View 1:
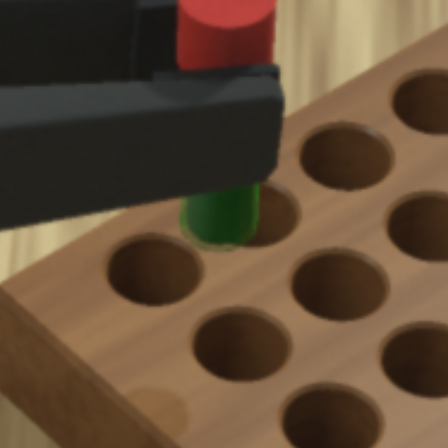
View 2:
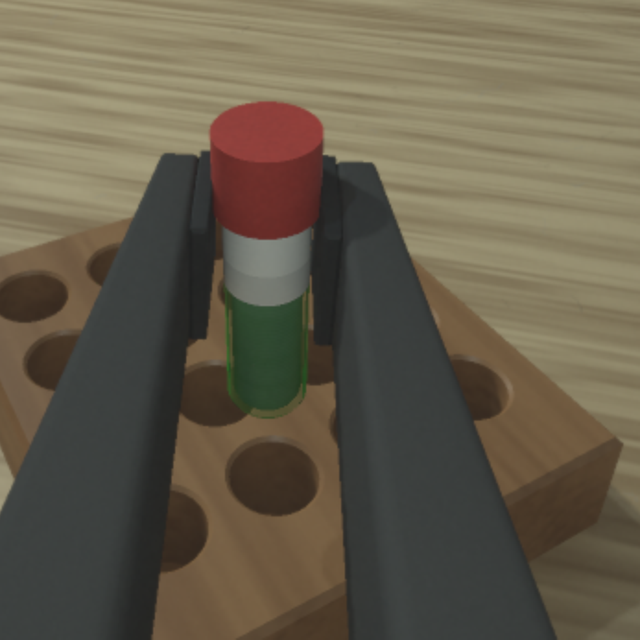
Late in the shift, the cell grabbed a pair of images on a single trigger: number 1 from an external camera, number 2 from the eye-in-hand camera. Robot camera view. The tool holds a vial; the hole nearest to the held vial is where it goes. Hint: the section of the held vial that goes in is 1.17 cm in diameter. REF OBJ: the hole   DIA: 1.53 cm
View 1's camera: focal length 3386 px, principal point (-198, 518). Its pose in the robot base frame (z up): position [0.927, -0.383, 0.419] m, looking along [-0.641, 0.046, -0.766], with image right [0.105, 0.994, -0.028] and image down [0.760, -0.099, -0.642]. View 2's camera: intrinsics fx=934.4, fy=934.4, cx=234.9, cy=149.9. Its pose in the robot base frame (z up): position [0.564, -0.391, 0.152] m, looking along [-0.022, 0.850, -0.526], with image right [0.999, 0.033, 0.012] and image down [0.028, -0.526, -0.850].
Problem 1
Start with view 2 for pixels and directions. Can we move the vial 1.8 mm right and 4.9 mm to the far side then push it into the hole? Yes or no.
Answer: Yes. It's already straight, so go ahead.
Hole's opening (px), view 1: (240, 344)
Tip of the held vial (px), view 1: (218, 228)
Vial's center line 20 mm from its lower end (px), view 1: (222, 131)
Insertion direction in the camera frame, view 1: [0.03, 0.64, 0.77]
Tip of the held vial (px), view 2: (267, 390)
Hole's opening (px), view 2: (274, 474)
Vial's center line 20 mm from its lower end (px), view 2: (266, 290)
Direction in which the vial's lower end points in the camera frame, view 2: [0.02, 0.84, 0.55]
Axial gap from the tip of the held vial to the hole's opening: 24.6 mm
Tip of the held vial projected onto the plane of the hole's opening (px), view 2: (262, 498)
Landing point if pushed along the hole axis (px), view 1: (207, 338)

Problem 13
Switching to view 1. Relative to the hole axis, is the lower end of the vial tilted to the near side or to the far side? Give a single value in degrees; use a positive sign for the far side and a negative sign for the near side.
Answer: -1
